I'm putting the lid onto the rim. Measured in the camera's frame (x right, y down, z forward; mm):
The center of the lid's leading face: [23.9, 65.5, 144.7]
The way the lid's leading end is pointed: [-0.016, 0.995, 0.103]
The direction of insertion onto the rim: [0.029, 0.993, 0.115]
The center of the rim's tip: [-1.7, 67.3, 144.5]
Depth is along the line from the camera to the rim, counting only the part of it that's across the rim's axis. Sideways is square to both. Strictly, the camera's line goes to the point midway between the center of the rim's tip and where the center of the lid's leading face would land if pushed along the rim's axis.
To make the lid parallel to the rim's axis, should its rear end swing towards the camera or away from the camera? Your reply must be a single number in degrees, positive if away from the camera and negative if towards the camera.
-1

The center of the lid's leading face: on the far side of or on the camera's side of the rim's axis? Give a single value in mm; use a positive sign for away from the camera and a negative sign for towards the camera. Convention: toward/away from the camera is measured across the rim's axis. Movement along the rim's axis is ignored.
2.0

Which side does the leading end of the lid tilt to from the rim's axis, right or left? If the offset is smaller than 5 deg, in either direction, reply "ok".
ok

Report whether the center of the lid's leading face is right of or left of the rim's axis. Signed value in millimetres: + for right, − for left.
25.6
